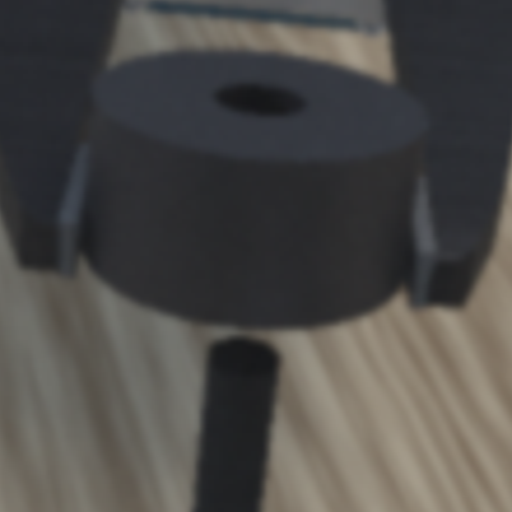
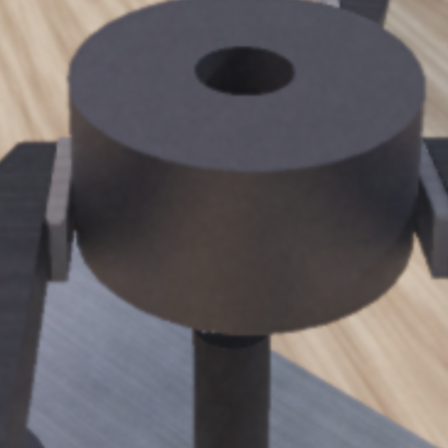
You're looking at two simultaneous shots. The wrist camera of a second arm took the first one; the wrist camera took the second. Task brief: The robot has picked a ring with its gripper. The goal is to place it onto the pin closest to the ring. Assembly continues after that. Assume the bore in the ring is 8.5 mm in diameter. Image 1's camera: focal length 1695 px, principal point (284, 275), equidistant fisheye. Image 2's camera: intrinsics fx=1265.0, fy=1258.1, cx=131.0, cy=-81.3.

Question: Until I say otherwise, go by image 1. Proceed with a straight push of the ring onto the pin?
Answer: No. Tilt the ring's tail end 6° closer to the camera, pivoting on its lower end. Move the ring 1.0 mm right. Then push it straight on.
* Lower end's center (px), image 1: (244, 259)
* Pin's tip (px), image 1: (243, 356)
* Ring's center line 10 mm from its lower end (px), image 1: (254, 158)
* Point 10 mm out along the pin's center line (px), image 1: (253, 266)
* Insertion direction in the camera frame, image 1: [-0.10, 0.86, 0.51]
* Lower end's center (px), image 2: (242, 222)
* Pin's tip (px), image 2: (231, 324)
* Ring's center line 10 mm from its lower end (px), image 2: (243, 127)
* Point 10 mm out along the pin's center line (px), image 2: (231, 228)
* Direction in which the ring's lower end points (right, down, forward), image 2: [0.02, 0.92, 0.39]
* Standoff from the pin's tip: 10.7 mm
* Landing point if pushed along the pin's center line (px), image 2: (242, 325)
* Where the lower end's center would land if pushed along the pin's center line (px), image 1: (233, 354)

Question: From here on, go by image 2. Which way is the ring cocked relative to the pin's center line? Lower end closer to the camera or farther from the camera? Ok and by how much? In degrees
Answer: 6° farther

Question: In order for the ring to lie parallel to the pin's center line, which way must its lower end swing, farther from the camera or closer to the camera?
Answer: Closer
